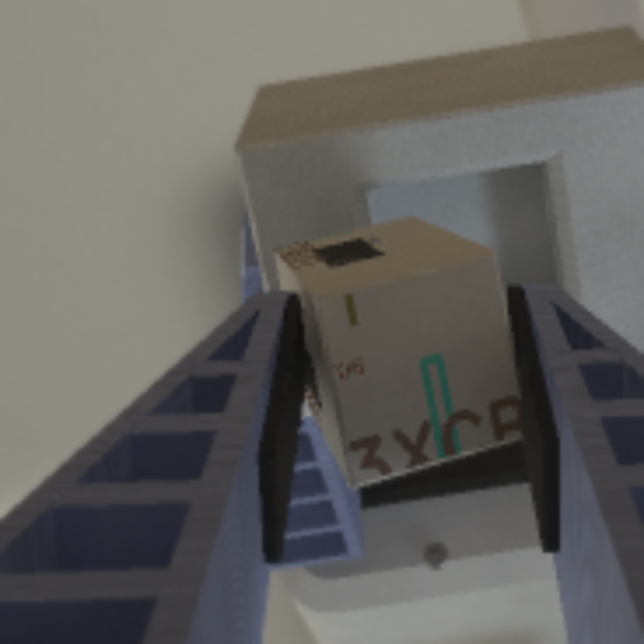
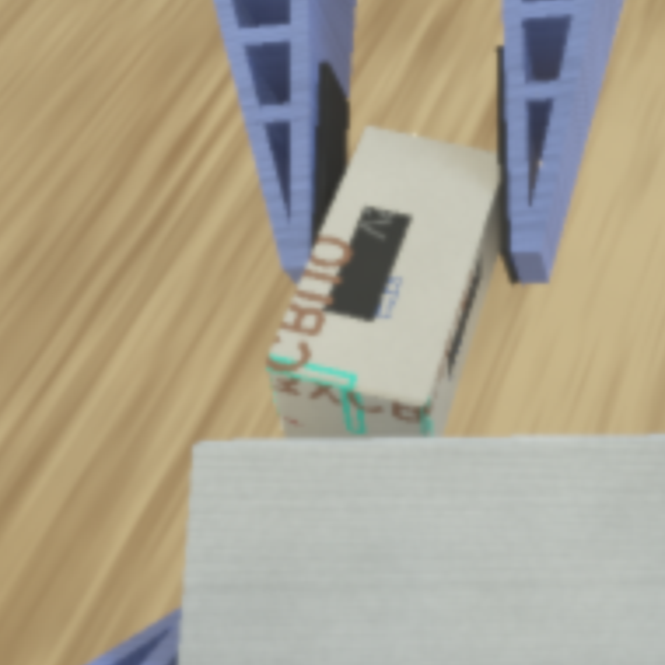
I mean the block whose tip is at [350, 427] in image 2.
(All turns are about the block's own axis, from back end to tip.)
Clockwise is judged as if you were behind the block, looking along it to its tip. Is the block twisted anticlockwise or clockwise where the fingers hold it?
Anticlockwise

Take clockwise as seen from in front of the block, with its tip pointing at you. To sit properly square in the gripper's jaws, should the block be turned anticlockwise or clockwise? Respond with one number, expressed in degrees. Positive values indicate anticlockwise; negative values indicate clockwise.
10

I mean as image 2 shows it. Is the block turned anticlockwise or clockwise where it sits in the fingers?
Clockwise

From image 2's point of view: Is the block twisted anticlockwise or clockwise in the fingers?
Clockwise
